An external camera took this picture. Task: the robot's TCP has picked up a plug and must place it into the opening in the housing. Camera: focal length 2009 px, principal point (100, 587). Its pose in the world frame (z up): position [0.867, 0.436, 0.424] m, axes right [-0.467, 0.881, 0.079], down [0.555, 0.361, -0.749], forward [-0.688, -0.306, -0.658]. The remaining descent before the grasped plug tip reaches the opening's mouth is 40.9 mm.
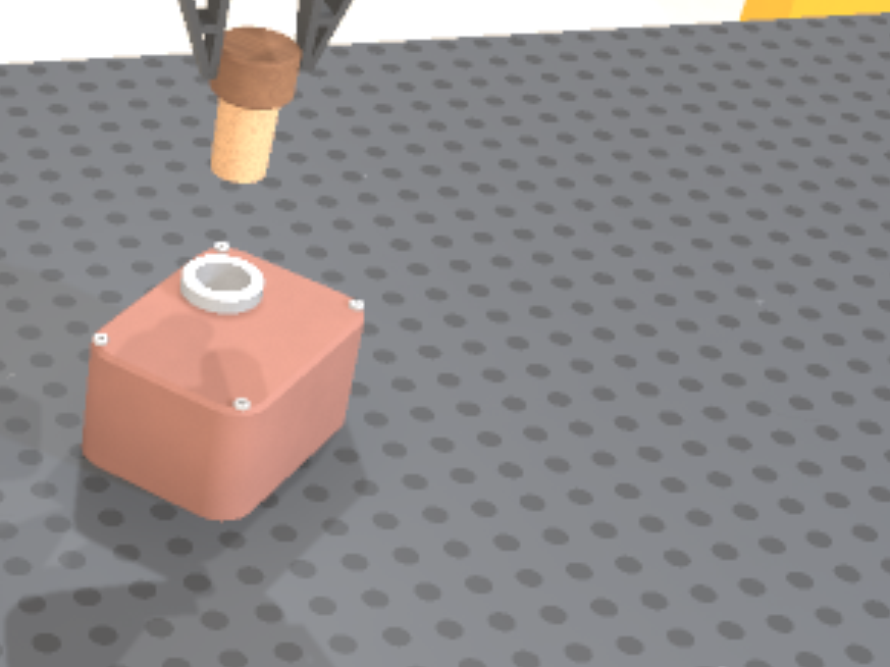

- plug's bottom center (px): (238, 168)
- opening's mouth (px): (223, 277)
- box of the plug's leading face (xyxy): [210, 155, 265, 183]
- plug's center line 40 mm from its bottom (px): (258, 51)
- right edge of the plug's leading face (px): (265, 173)
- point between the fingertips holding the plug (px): (255, 71)
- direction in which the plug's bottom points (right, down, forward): [-0.11, 0.75, 0.65]
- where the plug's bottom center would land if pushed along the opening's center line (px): (222, 279)
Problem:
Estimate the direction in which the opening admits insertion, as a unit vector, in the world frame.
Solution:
[0.00, 0.00, -1.00]
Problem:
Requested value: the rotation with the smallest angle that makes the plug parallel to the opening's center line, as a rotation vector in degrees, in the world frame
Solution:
[1, 1, 0]
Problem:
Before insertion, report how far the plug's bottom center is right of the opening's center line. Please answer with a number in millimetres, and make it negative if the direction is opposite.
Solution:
-0.1
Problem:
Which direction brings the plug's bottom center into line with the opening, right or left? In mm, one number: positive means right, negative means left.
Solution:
0.1
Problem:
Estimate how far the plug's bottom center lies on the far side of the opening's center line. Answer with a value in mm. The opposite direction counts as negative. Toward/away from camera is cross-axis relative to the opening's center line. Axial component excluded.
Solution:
-1.3
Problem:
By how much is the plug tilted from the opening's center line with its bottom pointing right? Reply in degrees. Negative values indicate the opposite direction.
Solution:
-1
